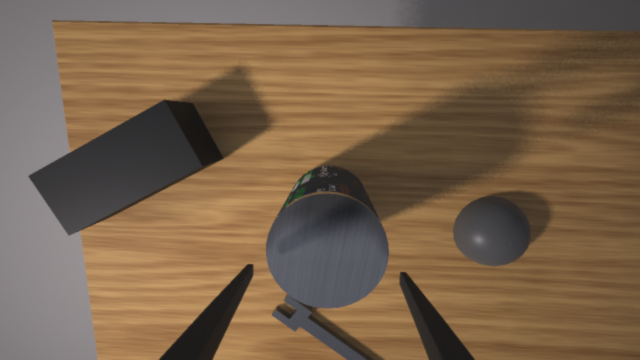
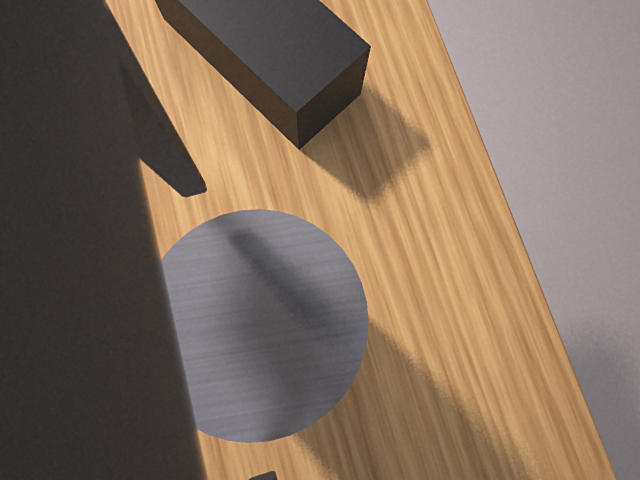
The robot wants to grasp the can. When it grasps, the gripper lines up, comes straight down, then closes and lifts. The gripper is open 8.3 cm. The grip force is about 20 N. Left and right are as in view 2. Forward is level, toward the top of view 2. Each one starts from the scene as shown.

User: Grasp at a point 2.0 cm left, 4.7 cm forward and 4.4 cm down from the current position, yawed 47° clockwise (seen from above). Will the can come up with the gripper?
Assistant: No.

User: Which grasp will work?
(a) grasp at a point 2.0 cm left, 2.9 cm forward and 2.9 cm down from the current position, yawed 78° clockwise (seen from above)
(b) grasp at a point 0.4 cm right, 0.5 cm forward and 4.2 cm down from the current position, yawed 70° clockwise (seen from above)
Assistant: (b)

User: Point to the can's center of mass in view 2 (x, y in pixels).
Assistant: [271, 319]

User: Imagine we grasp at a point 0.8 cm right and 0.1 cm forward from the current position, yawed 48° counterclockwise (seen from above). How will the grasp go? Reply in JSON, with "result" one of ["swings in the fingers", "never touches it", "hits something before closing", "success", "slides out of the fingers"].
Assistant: {"result": "never touches it"}

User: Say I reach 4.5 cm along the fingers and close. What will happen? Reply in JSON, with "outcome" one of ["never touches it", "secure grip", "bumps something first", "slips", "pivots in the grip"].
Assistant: {"outcome": "secure grip"}

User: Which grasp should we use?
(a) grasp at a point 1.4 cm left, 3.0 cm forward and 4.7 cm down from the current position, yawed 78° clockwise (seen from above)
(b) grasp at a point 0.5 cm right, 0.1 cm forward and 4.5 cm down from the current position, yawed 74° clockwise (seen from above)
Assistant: (b)

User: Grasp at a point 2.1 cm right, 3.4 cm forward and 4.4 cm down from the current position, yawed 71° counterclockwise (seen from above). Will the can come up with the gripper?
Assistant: No

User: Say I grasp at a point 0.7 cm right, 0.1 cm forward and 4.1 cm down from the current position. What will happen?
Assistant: It's held firmly, and lifts cleanly.
